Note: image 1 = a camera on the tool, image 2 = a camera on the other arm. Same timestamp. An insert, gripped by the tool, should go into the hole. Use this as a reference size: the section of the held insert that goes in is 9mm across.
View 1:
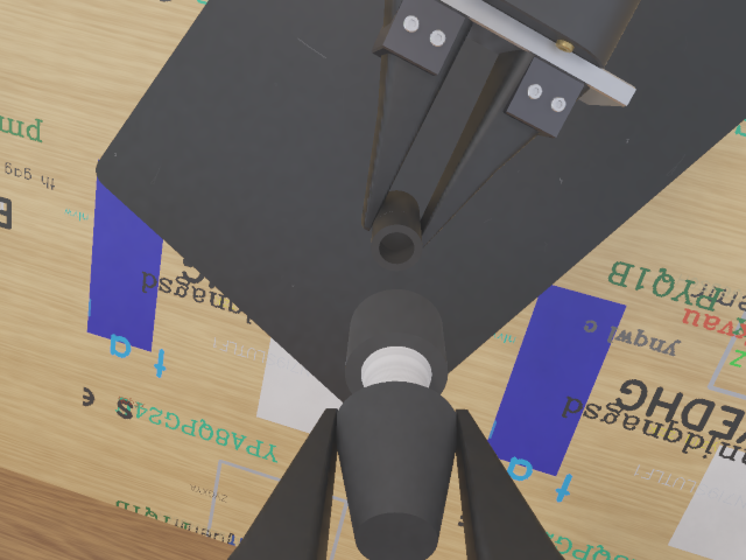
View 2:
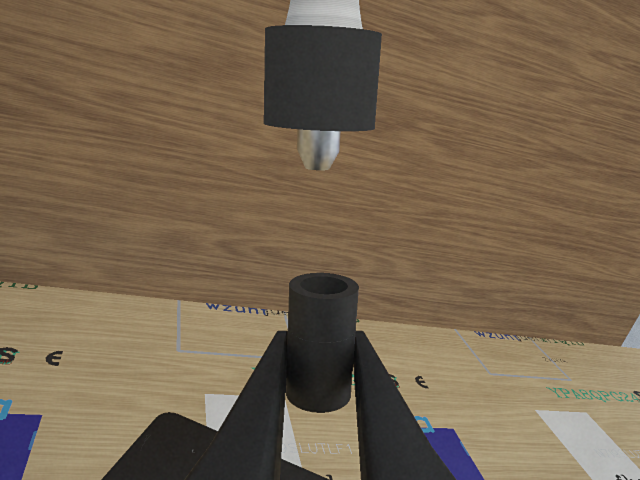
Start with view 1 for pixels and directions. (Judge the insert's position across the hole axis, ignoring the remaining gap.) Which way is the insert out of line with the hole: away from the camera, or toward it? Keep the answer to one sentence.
It is out of line away from the camera.

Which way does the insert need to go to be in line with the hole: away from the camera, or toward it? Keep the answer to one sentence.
It needs to go toward the camera.

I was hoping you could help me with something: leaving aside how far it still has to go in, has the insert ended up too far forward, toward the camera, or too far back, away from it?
back
